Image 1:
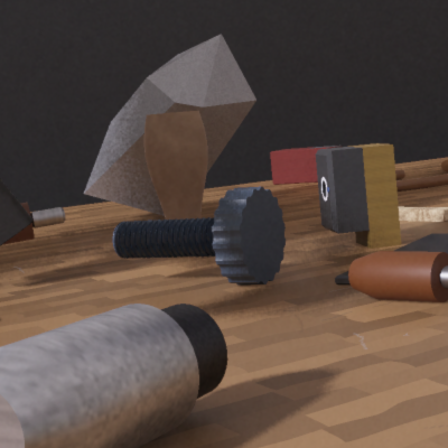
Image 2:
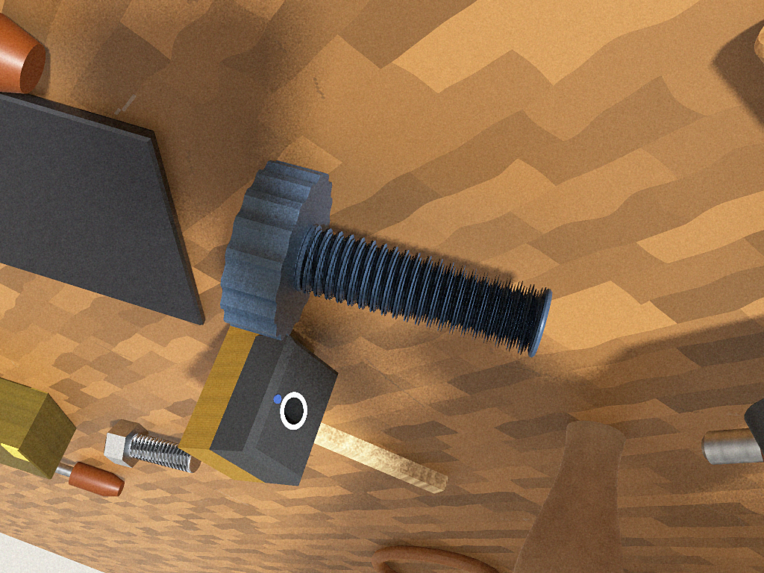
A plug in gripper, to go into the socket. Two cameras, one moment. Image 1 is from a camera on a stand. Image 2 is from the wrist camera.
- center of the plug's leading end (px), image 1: [64, 214]
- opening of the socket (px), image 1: [324, 189]
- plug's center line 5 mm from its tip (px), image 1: [49, 217]
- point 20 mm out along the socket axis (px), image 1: [268, 195]
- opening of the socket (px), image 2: [293, 410]
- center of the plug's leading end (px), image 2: [706, 448]
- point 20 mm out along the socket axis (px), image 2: [360, 412]
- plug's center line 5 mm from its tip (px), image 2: [736, 446]
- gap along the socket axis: 87.7 mm
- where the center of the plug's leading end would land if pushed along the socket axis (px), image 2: [324, 432]
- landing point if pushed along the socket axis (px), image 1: [316, 187]
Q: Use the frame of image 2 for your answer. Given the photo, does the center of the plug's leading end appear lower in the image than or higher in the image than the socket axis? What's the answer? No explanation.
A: lower
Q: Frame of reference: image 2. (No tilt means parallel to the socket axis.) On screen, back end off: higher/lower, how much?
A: Higher, 6°
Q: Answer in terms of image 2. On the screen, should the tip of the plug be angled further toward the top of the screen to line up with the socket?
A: Yes
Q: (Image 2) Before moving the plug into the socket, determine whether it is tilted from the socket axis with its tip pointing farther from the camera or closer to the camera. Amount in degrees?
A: farther, 4°
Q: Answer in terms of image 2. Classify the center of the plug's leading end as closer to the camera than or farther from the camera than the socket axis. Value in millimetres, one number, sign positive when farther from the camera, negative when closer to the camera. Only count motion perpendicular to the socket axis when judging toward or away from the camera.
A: 10.3
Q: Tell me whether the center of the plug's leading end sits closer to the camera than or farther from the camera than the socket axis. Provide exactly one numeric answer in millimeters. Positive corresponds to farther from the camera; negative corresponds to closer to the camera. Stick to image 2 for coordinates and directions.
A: 10.3
